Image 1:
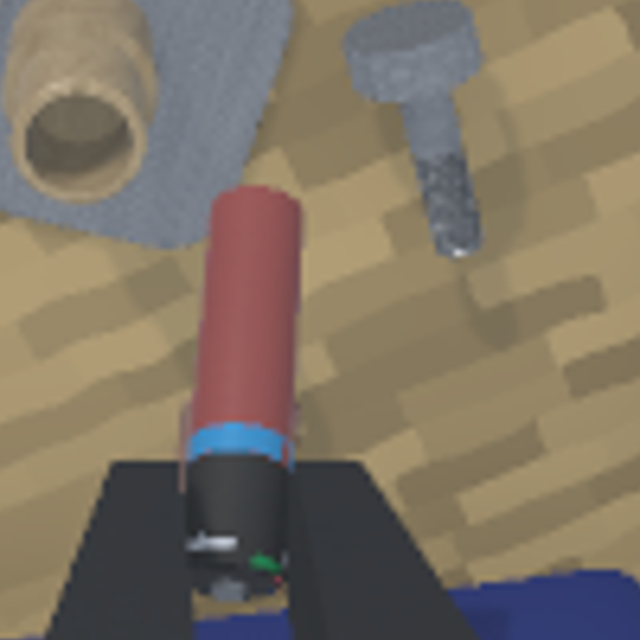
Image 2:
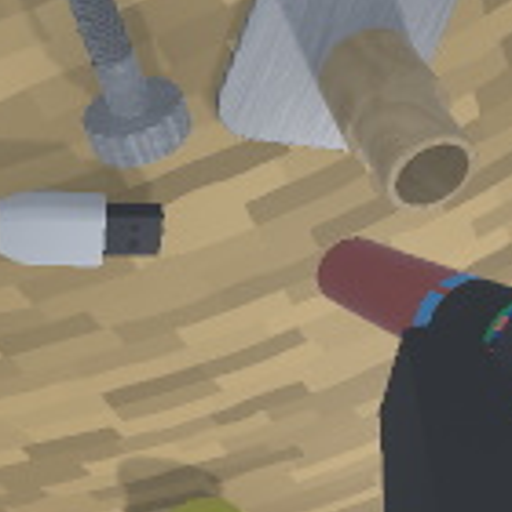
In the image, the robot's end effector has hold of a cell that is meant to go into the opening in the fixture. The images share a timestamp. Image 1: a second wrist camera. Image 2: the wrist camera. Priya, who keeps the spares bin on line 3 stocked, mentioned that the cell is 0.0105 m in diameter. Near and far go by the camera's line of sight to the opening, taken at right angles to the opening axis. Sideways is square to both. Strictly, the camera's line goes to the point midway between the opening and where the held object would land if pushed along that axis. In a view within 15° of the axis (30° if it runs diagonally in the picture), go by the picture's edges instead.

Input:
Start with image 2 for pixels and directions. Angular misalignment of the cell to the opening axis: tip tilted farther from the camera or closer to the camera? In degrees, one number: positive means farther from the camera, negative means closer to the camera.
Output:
24

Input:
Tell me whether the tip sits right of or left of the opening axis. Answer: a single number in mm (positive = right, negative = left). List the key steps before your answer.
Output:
Tip at (349, 270), opening at (432, 175)
Gap along the axis ≈ 19.2 mm
Pushed straight in, it lands at (317, 192)
Its miss has a component of 110.1 px left
Scale that way ≈ 6.22 px/mm
Offset = 110.1 / 6.22 = 17.7 mm
So: -17.7

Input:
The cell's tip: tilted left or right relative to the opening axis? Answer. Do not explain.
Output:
Left
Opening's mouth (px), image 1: (78, 144)
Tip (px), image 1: (257, 210)
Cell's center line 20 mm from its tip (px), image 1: (246, 368)
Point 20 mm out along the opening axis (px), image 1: (76, 214)
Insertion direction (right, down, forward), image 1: [-0.02, -0.53, 0.85]
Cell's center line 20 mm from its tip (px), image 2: (417, 300)
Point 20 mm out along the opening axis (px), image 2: (479, 249)
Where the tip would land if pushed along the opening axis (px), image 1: (242, 143)

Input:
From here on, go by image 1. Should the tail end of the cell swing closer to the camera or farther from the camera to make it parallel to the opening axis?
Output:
Closer

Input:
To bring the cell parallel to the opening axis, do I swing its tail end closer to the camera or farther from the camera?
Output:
Closer
